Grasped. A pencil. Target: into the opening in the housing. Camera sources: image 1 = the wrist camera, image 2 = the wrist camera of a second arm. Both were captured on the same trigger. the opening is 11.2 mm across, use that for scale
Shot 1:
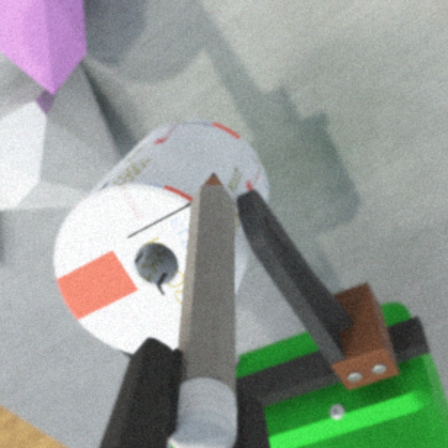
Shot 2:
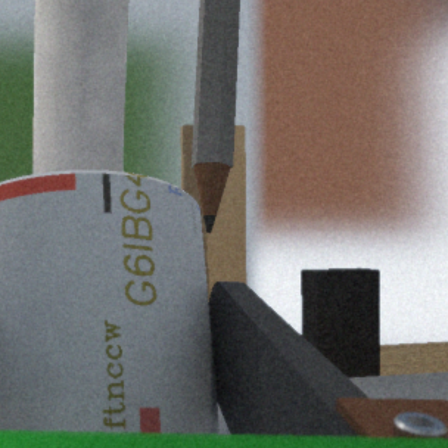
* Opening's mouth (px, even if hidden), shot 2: (101, 219)
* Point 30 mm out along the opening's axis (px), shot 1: (121, 321)
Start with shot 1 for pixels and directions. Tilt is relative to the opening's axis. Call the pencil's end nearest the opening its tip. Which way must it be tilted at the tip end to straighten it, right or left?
right
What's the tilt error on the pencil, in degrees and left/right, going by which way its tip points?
9.6° left
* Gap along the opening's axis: 1.9 mm
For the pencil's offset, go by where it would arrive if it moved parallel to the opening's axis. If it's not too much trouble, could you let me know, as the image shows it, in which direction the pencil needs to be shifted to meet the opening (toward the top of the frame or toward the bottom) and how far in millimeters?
Toward the bottom of the frame, 23.7 mm
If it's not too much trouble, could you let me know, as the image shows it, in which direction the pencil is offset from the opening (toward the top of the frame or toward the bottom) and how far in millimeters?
Toward the top of the frame, 23.7 mm
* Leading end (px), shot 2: (209, 232)
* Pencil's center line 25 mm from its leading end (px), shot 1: (211, 226)
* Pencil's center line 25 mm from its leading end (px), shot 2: (214, 118)
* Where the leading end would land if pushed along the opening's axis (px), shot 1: (215, 172)
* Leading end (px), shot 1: (213, 174)
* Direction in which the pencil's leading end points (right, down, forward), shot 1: [0.03, -0.59, 0.80]
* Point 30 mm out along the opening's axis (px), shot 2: (95, 80)
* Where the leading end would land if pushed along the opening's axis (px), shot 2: (209, 241)
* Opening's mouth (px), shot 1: (156, 264)
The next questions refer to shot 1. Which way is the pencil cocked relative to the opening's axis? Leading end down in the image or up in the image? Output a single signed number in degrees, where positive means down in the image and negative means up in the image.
-6.4
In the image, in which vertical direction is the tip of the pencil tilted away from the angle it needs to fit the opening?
Up
